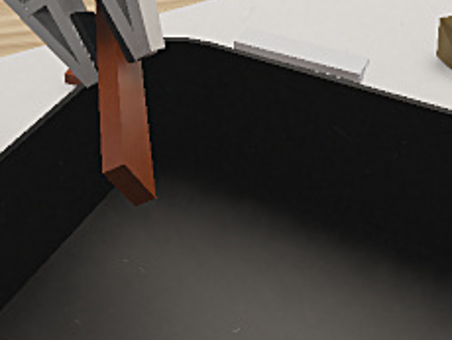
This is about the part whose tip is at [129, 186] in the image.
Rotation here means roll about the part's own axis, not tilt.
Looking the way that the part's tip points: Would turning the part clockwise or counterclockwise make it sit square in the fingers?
Clockwise

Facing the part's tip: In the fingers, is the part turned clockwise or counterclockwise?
Clockwise

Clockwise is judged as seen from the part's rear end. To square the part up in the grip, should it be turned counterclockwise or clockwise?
Clockwise
